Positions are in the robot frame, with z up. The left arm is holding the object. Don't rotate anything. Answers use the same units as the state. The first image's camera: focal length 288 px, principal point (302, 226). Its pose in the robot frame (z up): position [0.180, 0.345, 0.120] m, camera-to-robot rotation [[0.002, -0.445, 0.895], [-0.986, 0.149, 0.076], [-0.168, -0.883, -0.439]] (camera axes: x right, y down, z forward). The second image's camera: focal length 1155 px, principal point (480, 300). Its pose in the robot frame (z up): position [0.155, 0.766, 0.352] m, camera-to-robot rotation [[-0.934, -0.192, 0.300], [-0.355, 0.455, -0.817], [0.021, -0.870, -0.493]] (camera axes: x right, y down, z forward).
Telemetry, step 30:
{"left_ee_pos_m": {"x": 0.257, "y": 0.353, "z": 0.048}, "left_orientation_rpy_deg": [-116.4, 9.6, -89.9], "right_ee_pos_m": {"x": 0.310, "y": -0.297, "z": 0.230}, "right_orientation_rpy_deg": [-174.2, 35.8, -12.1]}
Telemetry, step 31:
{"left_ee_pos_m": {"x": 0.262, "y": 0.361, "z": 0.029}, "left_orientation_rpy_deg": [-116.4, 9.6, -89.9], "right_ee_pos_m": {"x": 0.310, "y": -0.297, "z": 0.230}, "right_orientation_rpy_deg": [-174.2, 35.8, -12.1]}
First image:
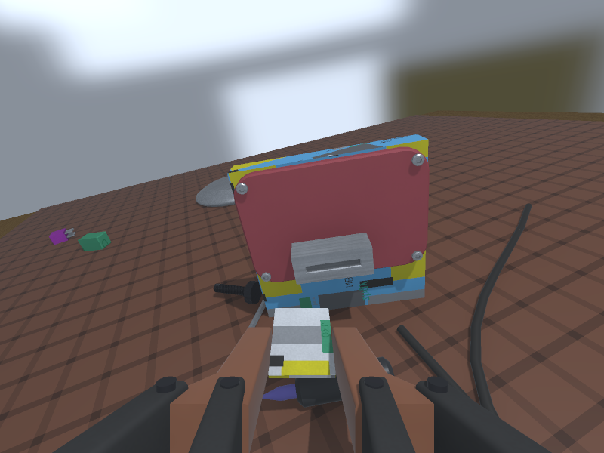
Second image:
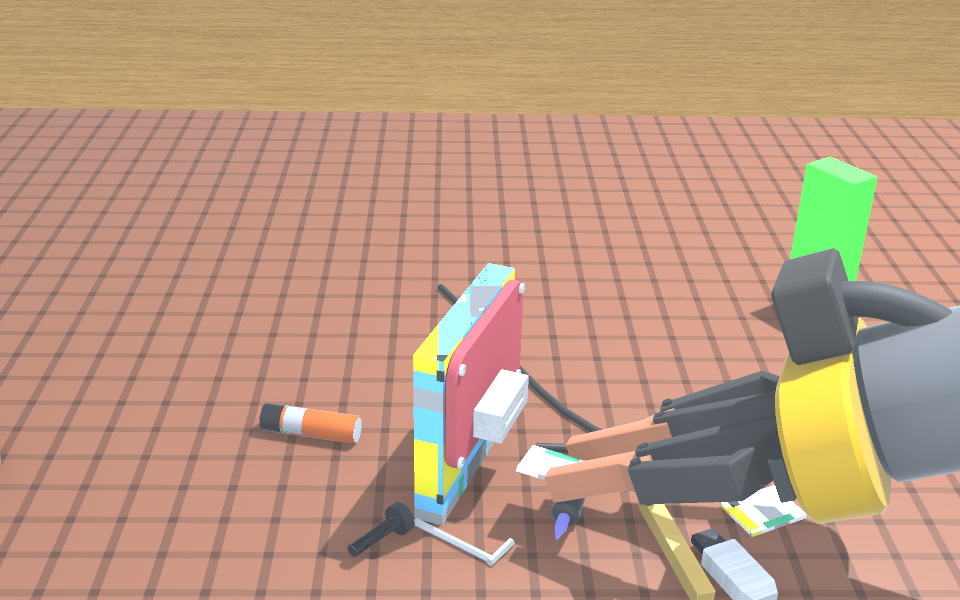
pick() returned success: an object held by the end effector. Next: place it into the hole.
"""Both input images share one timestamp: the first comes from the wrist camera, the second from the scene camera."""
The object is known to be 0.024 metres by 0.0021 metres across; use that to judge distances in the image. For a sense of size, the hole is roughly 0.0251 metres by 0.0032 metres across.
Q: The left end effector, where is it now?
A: {"x": 0.262, "y": 0.361, "z": 0.029}
